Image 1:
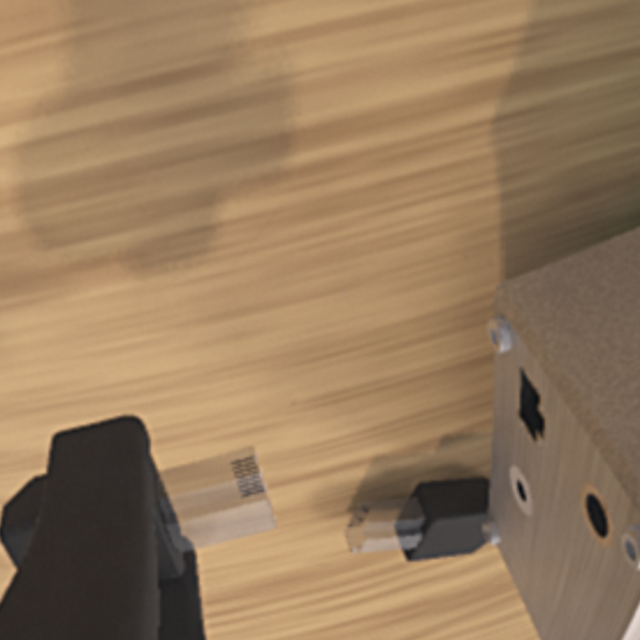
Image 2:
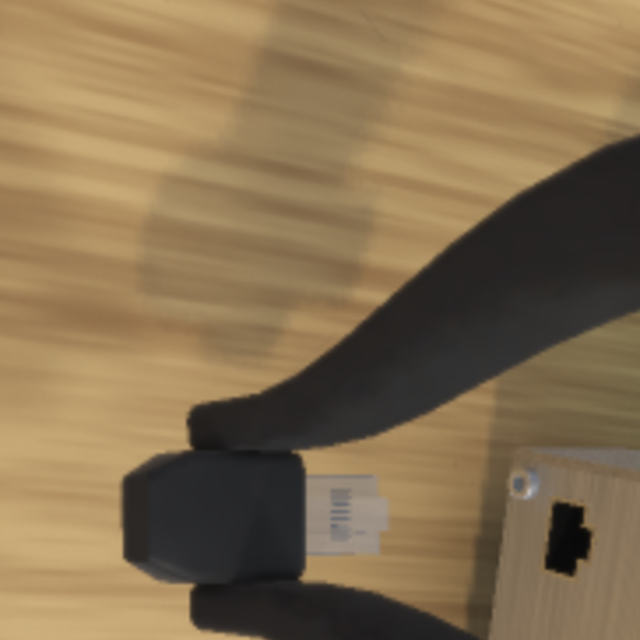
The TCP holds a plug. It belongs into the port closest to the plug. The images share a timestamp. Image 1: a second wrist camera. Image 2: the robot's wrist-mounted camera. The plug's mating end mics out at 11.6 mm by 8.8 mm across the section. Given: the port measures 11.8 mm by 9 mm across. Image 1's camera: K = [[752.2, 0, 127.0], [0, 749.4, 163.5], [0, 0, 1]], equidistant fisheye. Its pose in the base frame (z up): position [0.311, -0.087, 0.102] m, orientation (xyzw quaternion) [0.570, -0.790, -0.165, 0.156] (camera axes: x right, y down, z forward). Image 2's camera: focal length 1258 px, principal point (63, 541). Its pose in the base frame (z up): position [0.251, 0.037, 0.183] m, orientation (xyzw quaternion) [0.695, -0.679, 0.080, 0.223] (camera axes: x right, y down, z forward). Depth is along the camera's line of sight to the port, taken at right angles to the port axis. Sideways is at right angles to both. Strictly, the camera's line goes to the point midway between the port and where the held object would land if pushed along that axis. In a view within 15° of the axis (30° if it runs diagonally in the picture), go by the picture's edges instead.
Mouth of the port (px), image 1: (529, 406)
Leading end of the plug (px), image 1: (265, 486)
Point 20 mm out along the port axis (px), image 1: (413, 450)
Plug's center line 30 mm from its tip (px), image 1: (71, 534)
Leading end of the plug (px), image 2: (365, 514)
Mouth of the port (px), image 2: (564, 538)
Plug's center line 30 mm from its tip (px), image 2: (193, 517)
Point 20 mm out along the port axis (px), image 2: (472, 541)
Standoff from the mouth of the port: 43 mm
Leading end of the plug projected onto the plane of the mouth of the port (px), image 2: (576, 511)
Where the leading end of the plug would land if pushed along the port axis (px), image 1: (535, 392)

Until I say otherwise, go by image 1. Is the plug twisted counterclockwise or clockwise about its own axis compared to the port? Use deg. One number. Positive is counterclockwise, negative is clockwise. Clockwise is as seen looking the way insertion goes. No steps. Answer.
+11

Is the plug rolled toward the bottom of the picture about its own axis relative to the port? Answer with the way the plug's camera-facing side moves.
No

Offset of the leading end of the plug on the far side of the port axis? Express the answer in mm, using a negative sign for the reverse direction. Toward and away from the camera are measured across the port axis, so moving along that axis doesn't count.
-5

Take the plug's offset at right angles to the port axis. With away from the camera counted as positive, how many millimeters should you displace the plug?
5 mm

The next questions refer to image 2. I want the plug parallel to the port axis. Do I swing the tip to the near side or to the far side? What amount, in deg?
0°
